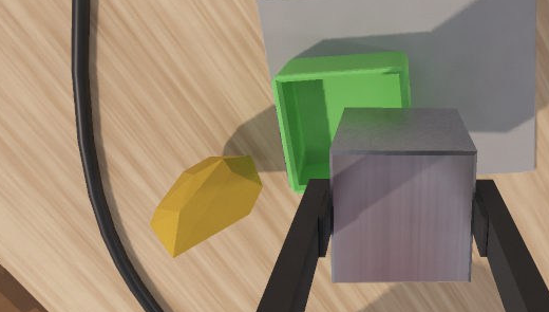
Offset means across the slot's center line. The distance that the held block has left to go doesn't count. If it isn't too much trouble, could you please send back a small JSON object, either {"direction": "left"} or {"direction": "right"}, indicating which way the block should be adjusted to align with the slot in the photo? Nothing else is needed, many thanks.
{"direction": "left"}
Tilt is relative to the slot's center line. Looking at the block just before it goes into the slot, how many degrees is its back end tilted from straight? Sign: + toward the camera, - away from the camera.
+6.9°
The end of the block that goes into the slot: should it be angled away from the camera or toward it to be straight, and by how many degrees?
Toward the camera, 6.9°
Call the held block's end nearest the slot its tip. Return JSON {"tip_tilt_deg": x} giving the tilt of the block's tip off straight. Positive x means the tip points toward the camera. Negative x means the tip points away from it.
{"tip_tilt_deg": -6.9}
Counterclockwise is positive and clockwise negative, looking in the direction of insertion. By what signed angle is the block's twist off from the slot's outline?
-5.5°
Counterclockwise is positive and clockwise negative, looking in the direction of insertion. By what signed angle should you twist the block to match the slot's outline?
+5.5°
